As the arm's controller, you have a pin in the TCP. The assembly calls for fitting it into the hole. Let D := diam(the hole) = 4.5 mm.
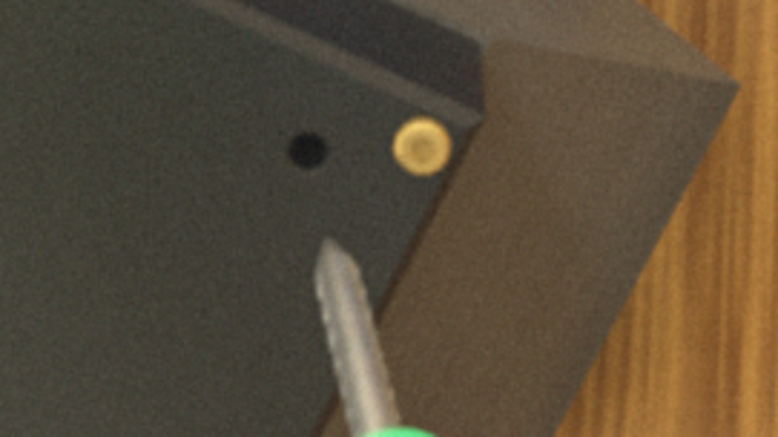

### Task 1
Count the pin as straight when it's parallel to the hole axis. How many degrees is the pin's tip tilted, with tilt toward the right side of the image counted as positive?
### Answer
-11°
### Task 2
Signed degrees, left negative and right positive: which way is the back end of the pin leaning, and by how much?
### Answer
+11°
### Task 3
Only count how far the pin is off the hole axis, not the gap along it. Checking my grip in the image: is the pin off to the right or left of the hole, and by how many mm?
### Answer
Right, 3.3 mm
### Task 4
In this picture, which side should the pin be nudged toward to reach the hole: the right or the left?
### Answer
It should be nudged toward the left.
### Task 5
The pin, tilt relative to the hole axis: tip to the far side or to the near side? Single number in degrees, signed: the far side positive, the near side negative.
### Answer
-4
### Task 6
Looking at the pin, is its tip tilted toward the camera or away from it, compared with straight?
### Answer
toward
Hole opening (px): (308, 153)
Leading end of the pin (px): (327, 240)
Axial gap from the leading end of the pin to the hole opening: 24.0 mm
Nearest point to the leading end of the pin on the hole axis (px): (293, 248)
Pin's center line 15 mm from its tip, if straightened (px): (319, 313)
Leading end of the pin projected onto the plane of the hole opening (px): (339, 146)
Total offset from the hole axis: 3.6 mm
